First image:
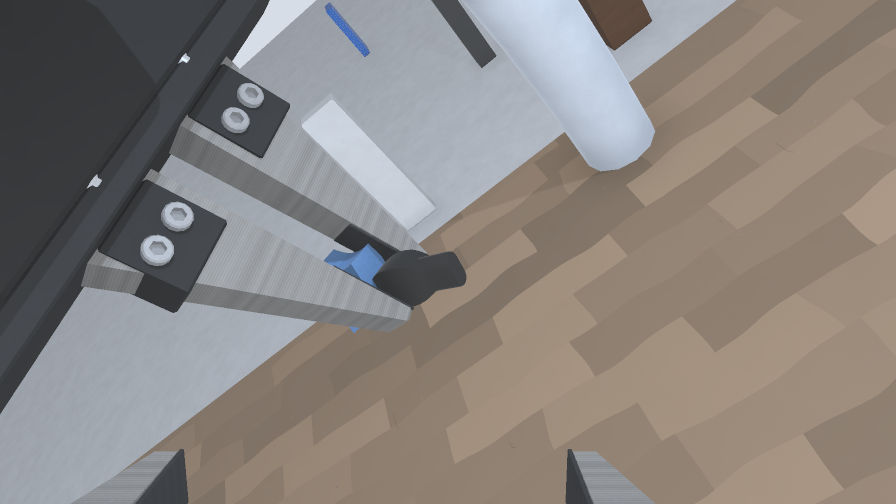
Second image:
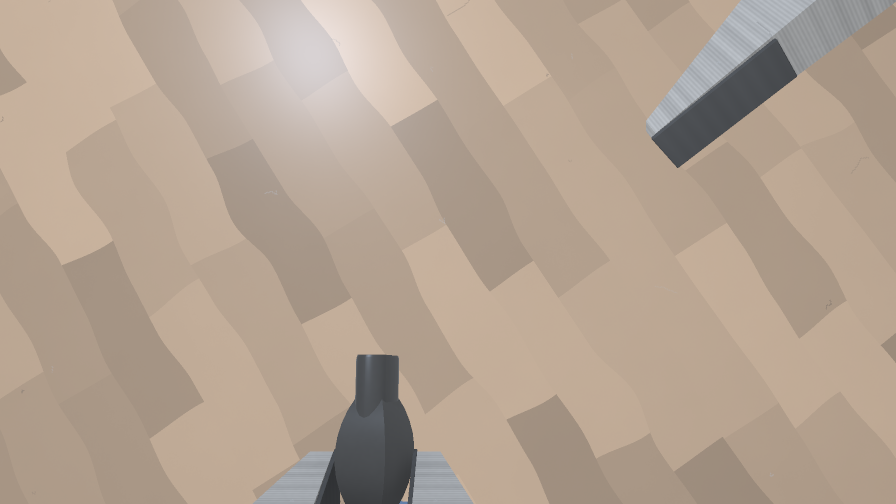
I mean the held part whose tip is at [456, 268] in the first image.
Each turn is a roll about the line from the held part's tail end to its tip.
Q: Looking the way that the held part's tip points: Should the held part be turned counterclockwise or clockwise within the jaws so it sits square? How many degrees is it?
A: 18° clockwise
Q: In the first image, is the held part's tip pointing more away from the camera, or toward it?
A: Toward
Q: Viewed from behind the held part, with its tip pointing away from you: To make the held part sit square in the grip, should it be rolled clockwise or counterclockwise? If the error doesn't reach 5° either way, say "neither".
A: Clockwise
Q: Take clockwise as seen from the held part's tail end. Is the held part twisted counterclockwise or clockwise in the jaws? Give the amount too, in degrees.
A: 18° counterclockwise
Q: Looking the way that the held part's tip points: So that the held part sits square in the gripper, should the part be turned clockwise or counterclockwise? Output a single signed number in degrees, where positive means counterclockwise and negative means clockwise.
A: -18
